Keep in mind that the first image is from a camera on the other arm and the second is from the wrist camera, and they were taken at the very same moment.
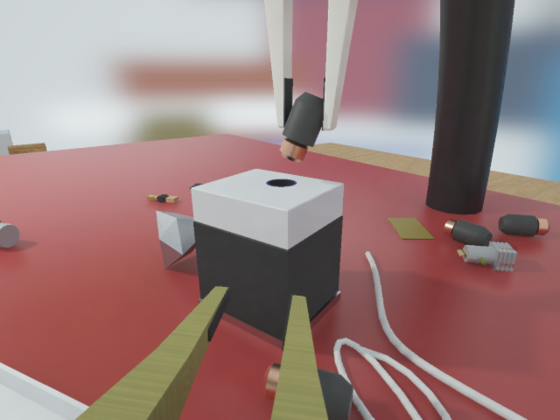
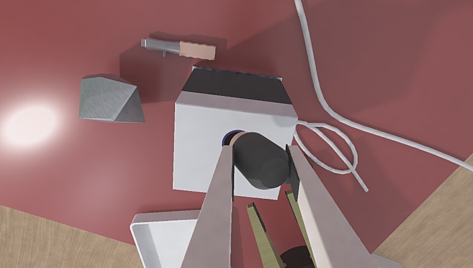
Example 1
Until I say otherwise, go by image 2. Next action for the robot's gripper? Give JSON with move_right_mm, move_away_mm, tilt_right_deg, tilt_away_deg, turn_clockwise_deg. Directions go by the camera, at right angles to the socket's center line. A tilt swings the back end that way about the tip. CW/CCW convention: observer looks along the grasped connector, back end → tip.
{"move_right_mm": -2.8, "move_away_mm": 8.5, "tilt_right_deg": -19, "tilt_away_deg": 11, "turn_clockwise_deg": 0}

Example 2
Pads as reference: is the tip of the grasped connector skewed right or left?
Left
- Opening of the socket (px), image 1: [281, 182]
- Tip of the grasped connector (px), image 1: [290, 158]
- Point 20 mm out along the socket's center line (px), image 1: [281, 154]
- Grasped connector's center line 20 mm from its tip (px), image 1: [301, 131]
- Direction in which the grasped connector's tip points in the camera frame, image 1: [-0.37, 0.87, 0.32]
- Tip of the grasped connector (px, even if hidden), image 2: [242, 144]
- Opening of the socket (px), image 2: [237, 144]
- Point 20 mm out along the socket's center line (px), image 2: [237, 159]
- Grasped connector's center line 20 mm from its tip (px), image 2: [254, 155]
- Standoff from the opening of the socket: 16 mm
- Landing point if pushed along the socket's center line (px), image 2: [241, 133]
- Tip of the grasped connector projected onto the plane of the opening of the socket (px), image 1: [290, 180]
